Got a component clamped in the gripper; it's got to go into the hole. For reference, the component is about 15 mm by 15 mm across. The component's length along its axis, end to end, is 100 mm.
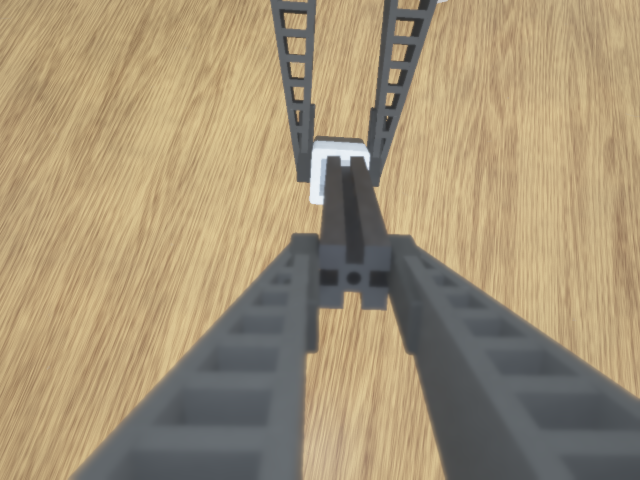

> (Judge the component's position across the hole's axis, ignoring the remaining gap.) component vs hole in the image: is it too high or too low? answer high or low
high

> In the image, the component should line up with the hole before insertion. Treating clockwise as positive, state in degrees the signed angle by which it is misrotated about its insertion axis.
-3°

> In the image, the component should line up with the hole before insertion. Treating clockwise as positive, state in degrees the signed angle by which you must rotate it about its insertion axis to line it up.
+3°

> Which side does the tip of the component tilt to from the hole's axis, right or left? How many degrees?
Right, 1 degree

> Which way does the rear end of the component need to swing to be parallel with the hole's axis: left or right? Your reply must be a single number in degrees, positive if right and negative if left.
1

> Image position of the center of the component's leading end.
[344, 174]

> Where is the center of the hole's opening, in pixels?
[339, 178]

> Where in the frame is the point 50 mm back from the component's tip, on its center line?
[347, 209]

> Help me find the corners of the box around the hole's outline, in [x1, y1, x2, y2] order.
[319, 158, 359, 198]

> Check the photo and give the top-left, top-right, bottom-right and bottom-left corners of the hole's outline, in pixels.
[321, 158], [359, 160], [356, 198], [319, 195]

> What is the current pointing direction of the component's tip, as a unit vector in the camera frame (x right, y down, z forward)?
[0.03, -0.35, 0.93]

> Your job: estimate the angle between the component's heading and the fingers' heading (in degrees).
2 degrees

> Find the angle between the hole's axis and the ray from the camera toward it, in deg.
14 degrees

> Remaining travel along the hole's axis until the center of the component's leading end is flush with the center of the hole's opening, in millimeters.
Can't tell exactly from nearly end-on: probably 0 to 16 mm. A look from the side would settle it.

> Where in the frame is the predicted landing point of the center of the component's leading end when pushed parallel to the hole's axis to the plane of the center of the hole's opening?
[343, 168]
